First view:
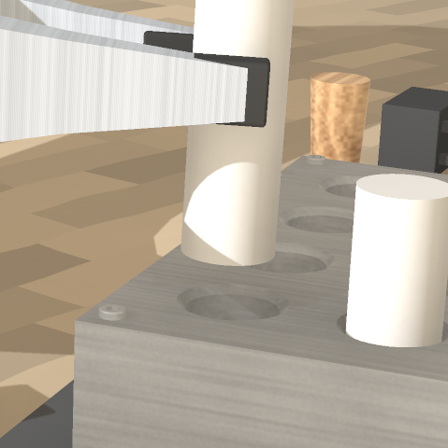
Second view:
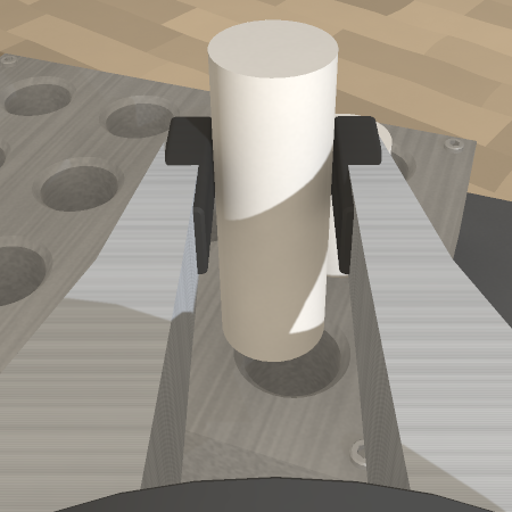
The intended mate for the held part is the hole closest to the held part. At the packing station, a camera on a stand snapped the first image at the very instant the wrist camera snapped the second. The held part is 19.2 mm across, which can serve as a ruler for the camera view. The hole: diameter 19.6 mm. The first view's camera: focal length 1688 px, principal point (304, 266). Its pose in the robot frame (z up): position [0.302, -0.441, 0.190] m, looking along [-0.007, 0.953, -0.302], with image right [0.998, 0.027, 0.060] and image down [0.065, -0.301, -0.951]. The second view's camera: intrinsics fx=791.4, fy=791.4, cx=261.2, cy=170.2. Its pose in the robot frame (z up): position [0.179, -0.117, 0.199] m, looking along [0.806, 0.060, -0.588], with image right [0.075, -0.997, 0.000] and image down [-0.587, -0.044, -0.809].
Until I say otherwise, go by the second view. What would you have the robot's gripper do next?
Shift the held part 4 mm right and 2 mm farther from the camera. Then guide it straight in.
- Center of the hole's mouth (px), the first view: (233, 301)
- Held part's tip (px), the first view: (227, 251)
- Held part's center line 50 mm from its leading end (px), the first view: (244, 8)
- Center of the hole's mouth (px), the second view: (292, 350)
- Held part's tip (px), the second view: (273, 322)
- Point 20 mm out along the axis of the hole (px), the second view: (294, 276)
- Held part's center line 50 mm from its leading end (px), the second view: (273, 90)
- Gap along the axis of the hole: 9 mm
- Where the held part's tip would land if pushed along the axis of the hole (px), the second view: (272, 356)
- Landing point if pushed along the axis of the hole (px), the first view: (225, 295)
